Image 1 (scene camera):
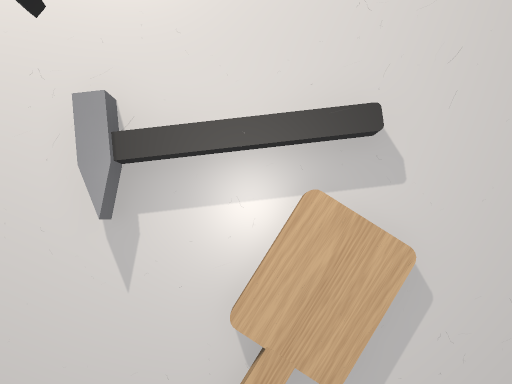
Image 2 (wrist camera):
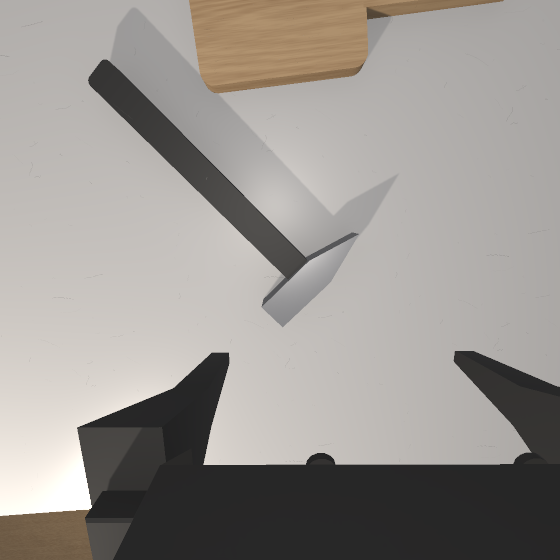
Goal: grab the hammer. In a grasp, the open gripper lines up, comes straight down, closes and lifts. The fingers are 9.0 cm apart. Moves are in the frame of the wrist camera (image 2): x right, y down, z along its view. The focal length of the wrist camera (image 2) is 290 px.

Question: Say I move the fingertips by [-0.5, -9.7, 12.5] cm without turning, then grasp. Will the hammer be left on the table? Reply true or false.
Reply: true

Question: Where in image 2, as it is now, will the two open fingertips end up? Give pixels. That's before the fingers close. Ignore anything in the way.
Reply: [249, 200] and [357, 199]

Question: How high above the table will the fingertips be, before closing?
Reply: 0.6 cm

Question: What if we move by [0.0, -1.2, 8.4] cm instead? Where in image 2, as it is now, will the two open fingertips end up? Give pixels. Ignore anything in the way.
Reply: [250, 308] and [380, 307]

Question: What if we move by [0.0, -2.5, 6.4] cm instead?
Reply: [247, 290] and [392, 288]

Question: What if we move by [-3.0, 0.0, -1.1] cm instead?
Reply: [142, 365] and [390, 364]

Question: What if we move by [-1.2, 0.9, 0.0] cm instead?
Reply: [199, 378] and [424, 377]

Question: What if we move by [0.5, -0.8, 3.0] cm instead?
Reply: [249, 325] and [427, 324]

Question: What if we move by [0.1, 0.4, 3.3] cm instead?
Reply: [242, 348] and [417, 346]

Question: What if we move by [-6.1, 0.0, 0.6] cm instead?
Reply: [88, 353] and [301, 352]
